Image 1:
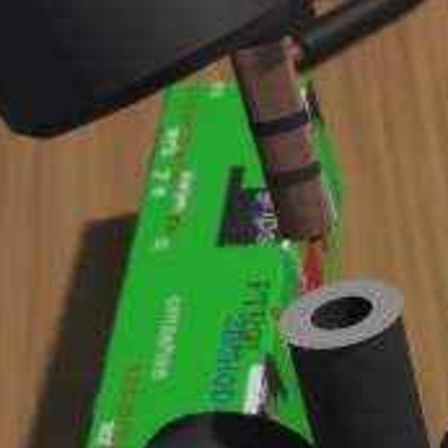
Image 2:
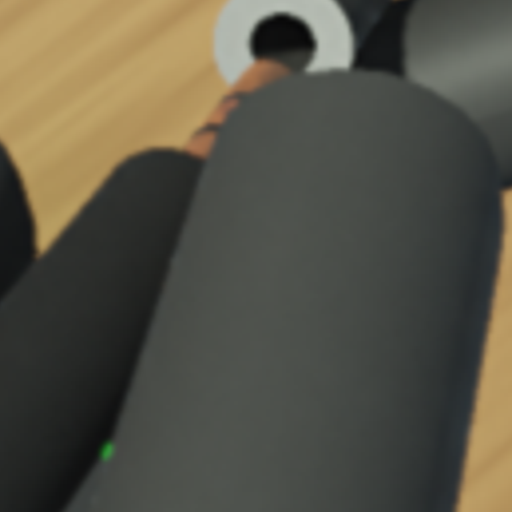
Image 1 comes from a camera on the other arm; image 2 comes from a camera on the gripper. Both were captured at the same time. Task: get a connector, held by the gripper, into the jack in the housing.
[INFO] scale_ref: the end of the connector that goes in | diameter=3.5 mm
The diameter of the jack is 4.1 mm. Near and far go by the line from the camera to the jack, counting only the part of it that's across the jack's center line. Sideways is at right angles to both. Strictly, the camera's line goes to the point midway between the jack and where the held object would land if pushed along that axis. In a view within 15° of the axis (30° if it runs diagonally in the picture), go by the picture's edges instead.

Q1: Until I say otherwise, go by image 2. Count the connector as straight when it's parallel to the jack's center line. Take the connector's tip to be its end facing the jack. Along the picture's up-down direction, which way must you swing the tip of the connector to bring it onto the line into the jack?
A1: Downward
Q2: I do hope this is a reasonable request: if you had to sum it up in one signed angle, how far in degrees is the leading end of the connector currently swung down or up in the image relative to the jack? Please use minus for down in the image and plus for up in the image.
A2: +8°
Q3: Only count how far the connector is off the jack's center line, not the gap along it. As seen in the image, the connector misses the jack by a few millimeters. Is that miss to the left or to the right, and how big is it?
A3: To the right, 1.2 mm
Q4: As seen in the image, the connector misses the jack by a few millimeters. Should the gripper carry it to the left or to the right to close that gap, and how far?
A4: To the left, 1.2 mm
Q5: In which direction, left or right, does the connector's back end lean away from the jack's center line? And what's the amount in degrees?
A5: left, 6°
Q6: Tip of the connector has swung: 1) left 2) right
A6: 2
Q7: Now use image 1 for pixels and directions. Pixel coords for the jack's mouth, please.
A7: x=341, y=313
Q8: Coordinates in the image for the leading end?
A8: x=310, y=236
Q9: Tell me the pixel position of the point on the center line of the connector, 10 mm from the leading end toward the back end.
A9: x=270, y=93
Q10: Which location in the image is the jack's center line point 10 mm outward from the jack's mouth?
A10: x=311, y=186
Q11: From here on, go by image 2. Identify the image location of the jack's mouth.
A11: x=282, y=44
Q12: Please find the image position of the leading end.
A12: x=272, y=84
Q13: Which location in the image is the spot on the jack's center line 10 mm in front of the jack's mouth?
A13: x=235, y=104
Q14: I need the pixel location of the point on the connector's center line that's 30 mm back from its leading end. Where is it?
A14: x=28, y=408
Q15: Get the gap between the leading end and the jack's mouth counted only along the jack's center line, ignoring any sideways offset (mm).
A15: 6.9 mm
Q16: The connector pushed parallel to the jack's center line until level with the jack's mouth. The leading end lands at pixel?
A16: x=303, y=43
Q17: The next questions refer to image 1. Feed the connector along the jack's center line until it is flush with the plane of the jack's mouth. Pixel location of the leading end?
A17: x=331, y=323
